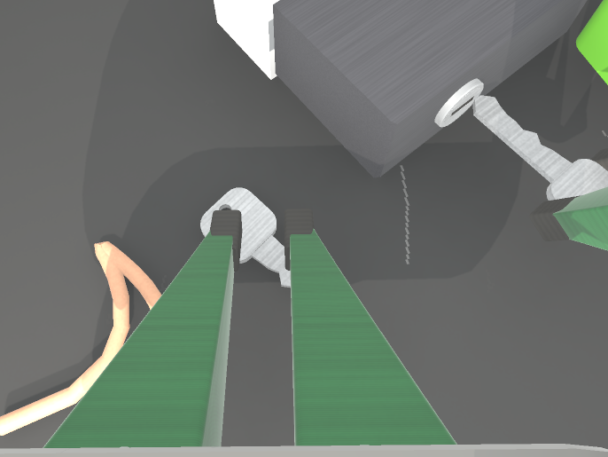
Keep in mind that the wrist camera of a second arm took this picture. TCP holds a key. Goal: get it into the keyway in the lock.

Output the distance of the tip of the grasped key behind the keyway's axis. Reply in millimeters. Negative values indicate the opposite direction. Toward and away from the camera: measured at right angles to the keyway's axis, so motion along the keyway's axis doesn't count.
0
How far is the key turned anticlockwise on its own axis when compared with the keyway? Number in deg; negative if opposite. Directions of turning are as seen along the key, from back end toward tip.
-7
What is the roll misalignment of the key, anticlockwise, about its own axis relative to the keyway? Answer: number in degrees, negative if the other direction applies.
-7
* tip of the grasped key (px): [476, 99]
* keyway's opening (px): [462, 106]
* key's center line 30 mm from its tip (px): [559, 170]
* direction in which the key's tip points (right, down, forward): [-0.62, -0.67, 0.41]
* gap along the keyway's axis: 2 mm
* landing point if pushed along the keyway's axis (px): [472, 95]
